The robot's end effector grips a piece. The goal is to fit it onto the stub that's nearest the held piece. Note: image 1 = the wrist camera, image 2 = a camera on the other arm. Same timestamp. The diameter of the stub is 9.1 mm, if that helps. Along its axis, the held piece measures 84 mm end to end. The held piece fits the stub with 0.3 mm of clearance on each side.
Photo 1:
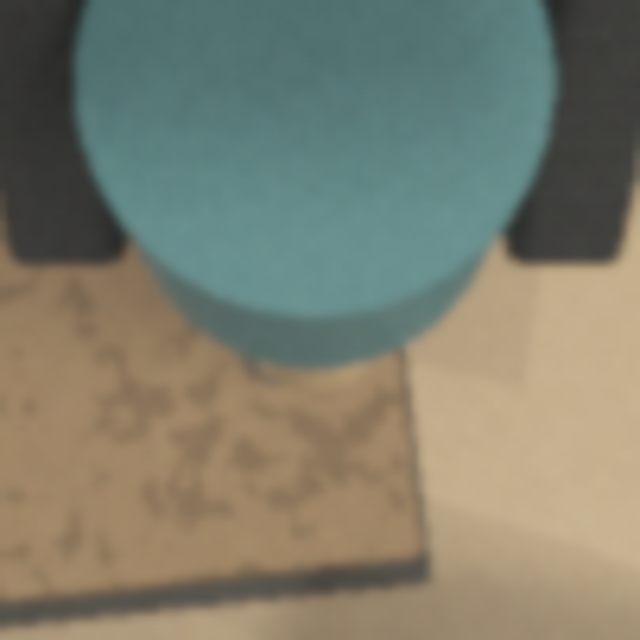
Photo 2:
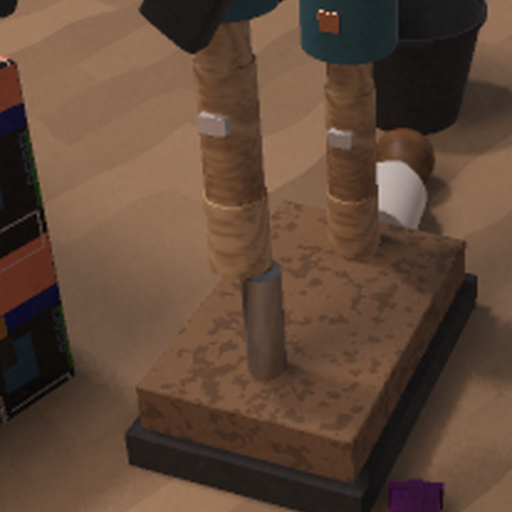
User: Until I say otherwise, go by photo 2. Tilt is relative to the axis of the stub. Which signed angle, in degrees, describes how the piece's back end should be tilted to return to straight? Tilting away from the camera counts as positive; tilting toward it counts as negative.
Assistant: -6°

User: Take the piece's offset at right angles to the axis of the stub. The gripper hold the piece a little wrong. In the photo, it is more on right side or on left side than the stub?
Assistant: Left side
